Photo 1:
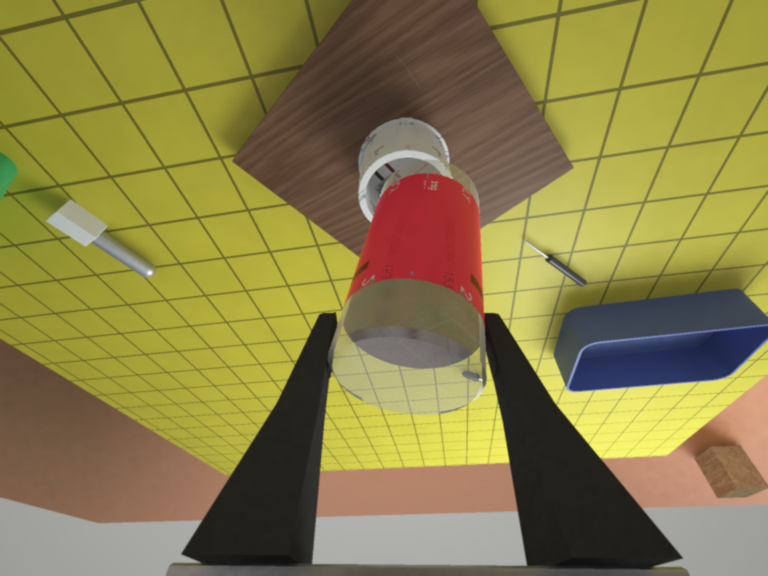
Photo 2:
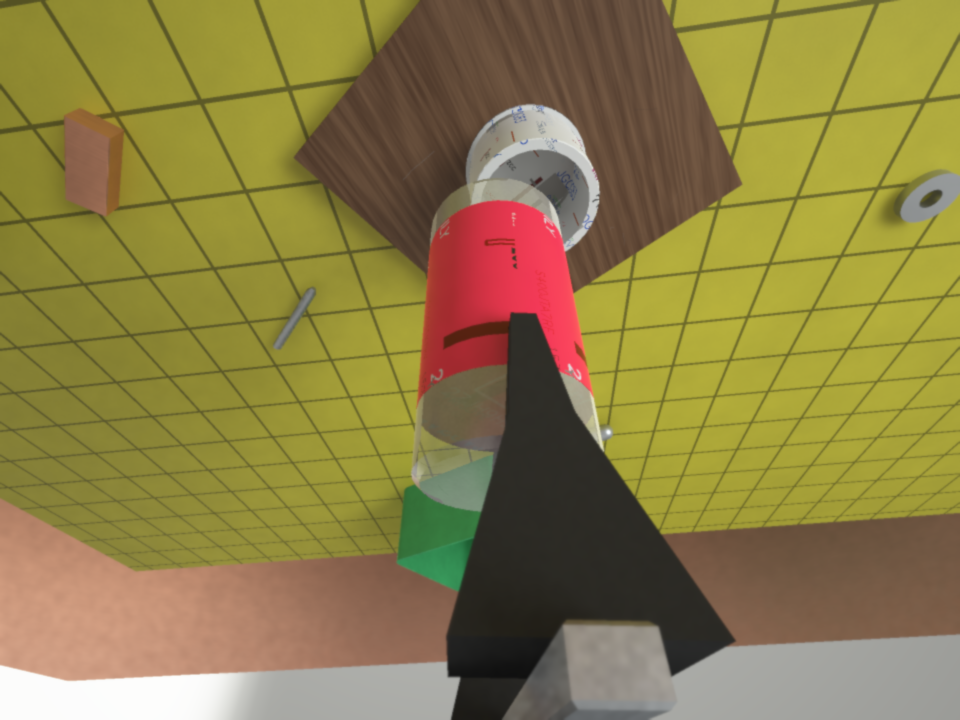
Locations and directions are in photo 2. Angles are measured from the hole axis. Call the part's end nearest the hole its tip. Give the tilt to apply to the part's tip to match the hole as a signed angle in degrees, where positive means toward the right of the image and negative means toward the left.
-3°
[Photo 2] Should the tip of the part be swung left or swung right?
It should be swung left.
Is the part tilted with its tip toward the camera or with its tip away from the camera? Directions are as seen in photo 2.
It's tilted 9° with its tip toward the camera.
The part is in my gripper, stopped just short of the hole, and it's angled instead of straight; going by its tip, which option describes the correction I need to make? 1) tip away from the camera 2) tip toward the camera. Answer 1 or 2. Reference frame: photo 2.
1
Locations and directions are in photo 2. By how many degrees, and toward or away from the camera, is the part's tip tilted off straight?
9 degrees, toward the camera.
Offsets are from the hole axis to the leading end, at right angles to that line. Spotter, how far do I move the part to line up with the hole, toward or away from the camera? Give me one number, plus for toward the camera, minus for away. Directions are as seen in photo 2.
-14.1 mm
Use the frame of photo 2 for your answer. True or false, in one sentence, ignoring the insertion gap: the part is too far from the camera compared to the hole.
False, it is not too far from the camera.
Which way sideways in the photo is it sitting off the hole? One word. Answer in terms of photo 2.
left
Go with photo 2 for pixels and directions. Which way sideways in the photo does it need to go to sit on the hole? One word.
right
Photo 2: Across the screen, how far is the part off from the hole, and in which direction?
18.2 mm to the left
